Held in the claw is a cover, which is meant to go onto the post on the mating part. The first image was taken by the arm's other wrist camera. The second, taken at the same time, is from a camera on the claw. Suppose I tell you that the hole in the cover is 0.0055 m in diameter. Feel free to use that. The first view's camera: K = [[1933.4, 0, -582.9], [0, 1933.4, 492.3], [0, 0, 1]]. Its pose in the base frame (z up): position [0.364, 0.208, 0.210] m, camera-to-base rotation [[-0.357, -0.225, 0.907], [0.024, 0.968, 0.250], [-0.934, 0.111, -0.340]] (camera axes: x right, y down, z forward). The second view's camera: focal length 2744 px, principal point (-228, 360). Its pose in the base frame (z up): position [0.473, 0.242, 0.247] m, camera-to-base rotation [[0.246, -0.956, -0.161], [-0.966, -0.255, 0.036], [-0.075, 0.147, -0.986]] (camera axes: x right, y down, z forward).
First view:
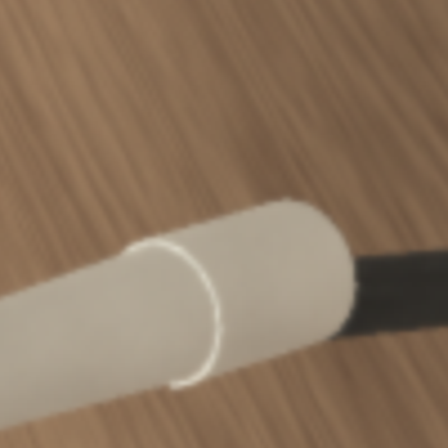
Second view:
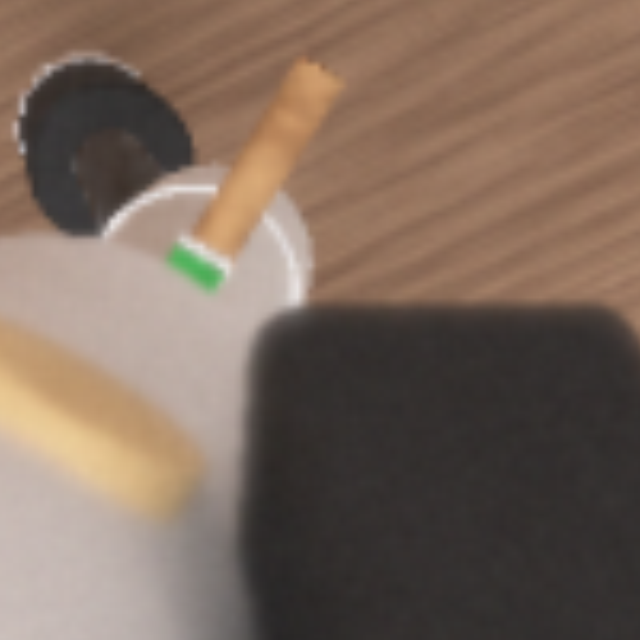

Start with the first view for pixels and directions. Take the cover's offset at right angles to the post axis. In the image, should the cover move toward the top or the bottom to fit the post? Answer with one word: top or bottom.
bottom

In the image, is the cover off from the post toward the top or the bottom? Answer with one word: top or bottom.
top

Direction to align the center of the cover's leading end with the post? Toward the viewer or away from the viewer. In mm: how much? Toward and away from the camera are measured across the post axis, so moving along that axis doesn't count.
Toward, 0.2 mm

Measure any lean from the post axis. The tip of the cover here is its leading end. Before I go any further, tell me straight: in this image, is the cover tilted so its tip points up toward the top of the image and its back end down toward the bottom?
Yes

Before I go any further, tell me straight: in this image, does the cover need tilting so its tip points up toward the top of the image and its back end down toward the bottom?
No
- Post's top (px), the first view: (325, 299)
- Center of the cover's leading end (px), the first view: (297, 271)
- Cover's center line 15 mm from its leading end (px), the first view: (117, 327)
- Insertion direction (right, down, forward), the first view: [0.93, -0.11, 0.34]
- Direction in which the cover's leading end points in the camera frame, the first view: [0.90, -0.27, 0.34]
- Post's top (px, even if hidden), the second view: (168, 259)
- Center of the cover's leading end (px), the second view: (213, 261)
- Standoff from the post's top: 1.9 mm
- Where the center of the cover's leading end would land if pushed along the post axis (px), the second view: (210, 257)
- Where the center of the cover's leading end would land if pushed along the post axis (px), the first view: (320, 269)

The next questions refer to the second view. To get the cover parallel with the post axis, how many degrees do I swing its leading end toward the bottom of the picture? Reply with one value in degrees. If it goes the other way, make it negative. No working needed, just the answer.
0.3
